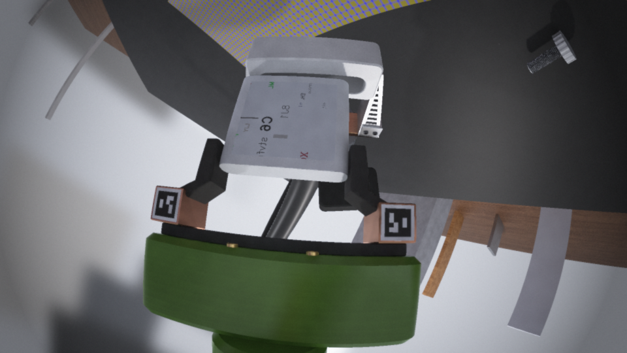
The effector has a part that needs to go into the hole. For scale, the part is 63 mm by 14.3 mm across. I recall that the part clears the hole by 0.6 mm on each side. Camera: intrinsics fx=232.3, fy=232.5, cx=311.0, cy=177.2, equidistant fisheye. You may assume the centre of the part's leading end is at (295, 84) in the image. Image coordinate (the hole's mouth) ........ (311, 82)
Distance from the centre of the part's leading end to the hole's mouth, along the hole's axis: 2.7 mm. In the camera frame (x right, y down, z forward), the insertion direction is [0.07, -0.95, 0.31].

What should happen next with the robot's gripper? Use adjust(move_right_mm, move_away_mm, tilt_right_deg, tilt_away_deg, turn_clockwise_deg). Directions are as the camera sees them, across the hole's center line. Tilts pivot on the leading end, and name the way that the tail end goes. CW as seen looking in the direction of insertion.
adjust(9.8, 0.1, 1, 2, 0)

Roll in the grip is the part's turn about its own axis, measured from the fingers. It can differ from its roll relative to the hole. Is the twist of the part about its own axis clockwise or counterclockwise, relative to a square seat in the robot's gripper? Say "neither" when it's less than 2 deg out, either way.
neither

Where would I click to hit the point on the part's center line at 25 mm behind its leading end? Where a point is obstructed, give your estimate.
(289, 118)

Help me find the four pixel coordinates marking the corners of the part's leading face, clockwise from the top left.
(241, 75), (350, 80), (346, 95), (247, 91)

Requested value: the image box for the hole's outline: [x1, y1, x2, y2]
[259, 73, 365, 93]

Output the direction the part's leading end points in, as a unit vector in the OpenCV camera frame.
[0.08, -0.93, 0.35]

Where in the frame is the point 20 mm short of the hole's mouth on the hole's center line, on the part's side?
(309, 109)

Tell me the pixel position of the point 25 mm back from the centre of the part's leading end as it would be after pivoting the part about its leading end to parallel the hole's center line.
(290, 119)

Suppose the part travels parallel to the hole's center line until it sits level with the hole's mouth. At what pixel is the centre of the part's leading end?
(295, 81)

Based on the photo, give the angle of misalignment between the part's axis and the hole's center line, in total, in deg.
2
